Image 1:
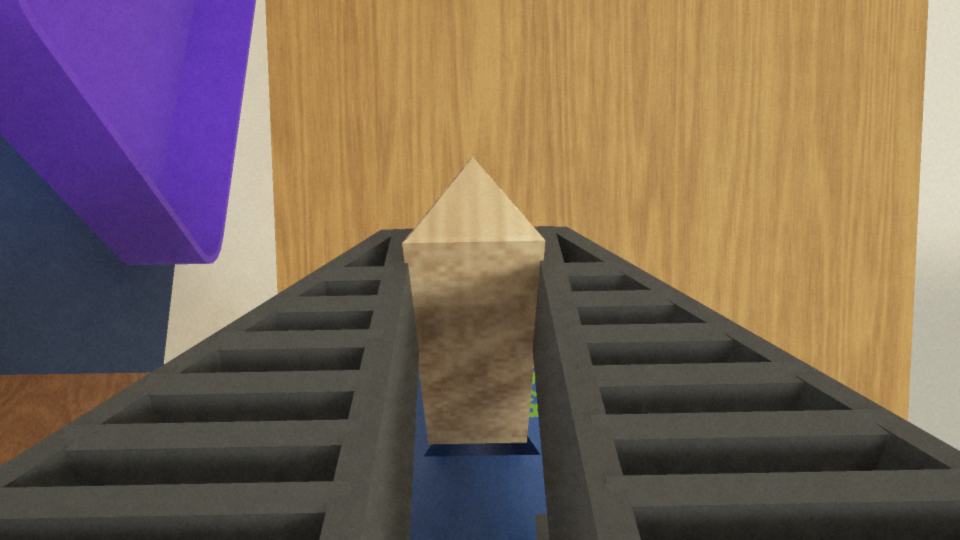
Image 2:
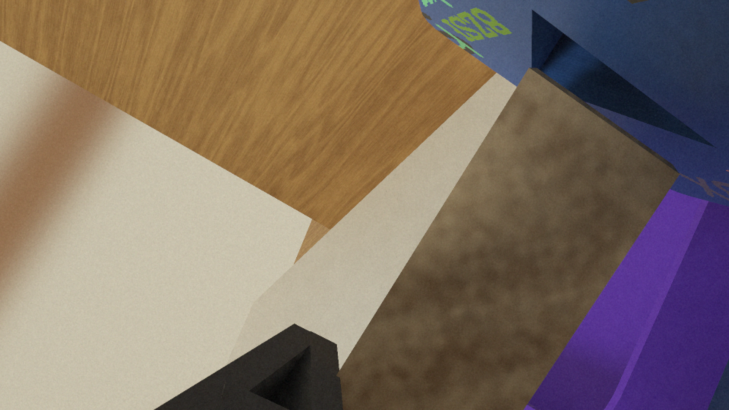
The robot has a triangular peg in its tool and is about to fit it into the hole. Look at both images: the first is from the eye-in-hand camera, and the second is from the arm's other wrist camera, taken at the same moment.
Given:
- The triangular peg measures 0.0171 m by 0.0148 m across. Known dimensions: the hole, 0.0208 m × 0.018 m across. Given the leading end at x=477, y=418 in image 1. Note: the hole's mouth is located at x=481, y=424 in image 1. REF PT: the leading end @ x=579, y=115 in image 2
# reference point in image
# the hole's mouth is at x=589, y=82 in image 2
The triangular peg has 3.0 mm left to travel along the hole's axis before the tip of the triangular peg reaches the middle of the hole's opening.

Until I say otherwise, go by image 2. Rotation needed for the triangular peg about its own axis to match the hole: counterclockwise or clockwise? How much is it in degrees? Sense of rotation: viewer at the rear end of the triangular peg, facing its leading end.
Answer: 0.0°
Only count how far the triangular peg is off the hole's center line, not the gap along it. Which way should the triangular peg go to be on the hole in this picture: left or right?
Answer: left
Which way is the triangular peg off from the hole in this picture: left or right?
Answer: right
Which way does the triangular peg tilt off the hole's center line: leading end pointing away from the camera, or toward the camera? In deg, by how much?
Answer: toward, 0.2°
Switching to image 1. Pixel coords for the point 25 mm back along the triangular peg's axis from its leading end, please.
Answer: x=475, y=342
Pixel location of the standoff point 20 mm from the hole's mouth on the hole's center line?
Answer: x=481, y=367
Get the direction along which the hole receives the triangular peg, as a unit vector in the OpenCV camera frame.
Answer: [0.00, 0.62, 0.78]
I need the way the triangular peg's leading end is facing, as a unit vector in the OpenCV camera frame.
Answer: [0.01, 0.62, 0.78]
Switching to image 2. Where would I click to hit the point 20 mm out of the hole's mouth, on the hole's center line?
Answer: x=471, y=265
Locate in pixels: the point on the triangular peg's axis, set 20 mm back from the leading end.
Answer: x=463, y=297
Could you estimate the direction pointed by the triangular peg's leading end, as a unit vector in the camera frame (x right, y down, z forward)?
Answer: [0.52, -0.85, -0.08]
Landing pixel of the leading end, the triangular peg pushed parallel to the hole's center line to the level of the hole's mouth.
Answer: x=597, y=87
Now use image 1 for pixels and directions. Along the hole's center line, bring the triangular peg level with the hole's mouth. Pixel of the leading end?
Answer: x=477, y=426
